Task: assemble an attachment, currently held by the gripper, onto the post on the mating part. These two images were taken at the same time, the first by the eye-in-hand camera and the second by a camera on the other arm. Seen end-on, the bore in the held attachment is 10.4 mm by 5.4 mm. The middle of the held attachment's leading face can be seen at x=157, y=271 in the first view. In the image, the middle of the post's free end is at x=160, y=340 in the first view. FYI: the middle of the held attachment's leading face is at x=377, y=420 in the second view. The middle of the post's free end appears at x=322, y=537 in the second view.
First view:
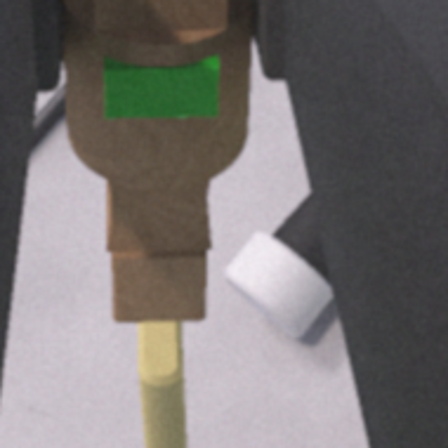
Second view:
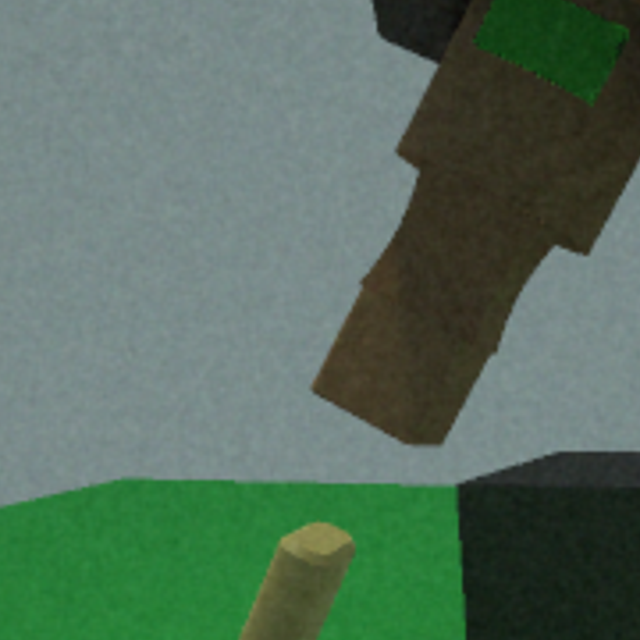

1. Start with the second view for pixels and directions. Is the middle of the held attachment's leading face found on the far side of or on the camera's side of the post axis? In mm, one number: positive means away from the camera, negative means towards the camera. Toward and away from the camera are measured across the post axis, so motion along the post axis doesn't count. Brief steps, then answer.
The second view: leading end at x=377, y=420, post at x=322, y=537
The first view: leading end at x=157, y=271, post at x=160, y=340
Let g be the gap along the axis, d the offset away from the second view's camera, and s the offset to the right in the second view
s ≈ 0.4 mm
In the second view it looks 10.8 mm out along the axis: 0.95 g + 0.32 d = 10.8
In the first view it looks 7.0 mm out along the axis: 0.53 g + 0.83 d + 0.17 s = 7.0
Solving: g = 10.9 mm, d = 1.4 mm
So: +1.4
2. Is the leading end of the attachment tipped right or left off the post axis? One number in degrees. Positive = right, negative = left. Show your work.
Leading end at x=377, y=420
30 mm back along its center line: x=554, y=85
If it were straight, that would be at x=529, y=67
The difference has a component of 30.7 px right
At about 12.84 px/mm, that's 30.7 / 12.84 = 2.4 mm
Its rear end leans asin(2.4 / 30) = 5° that way, so its leading end points left
So: -5
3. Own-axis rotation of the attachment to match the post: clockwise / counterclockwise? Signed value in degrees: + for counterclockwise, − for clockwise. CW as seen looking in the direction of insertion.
-1
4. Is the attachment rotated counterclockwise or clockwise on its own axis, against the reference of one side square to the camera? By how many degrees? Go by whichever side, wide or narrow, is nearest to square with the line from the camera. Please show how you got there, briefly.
Across its leading end, its midline runs from x=329, y=394 to x=426, y=447
Square to the camera, that would run from x=327, y=394 to x=427, y=447
So it's rolled about 12° clockwise
So: clockwise, 12°
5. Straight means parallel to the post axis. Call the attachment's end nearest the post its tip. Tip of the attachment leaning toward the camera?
Yes
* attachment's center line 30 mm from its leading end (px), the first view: x=157, y=39
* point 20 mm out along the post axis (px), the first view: x=153, y=230
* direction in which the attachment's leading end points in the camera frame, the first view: [0.01, 0.85, 0.53]
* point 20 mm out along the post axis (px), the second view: x=414, y=320
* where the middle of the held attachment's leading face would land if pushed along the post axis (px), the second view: x=328, y=535
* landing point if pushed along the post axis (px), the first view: x=160, y=329
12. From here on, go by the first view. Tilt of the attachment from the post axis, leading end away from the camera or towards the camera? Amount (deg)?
towards, 10°
